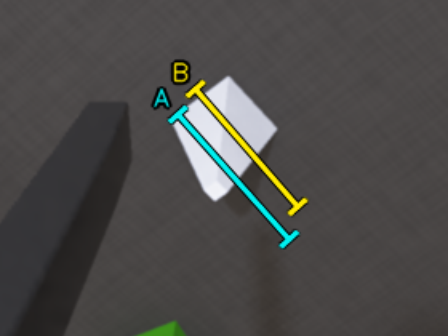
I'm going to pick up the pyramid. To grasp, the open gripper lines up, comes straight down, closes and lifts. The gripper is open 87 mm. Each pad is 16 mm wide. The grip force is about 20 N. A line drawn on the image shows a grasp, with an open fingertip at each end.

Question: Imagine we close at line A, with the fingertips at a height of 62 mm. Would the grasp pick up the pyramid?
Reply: No
